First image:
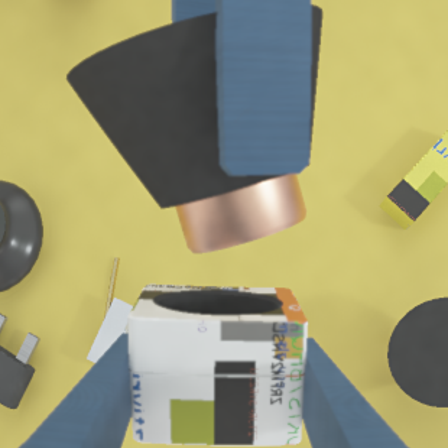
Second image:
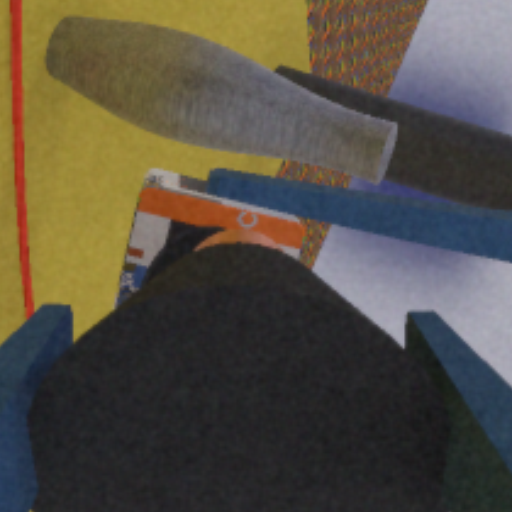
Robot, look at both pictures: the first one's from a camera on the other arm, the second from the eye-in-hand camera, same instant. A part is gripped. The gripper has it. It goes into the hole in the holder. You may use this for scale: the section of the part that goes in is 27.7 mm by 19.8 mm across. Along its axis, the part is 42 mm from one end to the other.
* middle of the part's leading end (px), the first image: (249, 234)
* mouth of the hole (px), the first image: (218, 301)
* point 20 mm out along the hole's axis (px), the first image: (220, 215)
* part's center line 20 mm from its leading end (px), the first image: (224, 145)
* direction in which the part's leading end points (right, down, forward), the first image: [0.27, 0.96, 0.07]
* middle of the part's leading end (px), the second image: (239, 303)
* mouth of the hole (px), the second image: (200, 309)
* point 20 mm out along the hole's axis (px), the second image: (205, 343)
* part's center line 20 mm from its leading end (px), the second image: (238, 380)
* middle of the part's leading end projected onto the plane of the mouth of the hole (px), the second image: (232, 279)
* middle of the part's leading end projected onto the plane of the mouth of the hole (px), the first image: (247, 307)

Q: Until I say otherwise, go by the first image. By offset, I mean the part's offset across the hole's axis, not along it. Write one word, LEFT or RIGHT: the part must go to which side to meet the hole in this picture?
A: LEFT

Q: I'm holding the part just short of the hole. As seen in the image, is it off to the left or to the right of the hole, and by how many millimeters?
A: To the right, 6.6 mm

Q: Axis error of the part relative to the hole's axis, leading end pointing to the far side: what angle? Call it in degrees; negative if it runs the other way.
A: 0

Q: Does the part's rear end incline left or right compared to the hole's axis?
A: left

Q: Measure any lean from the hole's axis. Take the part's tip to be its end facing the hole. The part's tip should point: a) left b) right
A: a

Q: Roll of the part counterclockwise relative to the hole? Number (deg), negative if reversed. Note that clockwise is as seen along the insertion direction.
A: 14

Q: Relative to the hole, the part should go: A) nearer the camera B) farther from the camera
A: B

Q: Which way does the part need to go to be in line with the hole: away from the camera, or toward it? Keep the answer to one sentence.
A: It needs to go away from the camera.

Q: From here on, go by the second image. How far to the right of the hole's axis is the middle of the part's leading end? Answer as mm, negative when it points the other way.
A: 5.6

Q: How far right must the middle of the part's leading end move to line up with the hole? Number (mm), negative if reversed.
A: -5.6
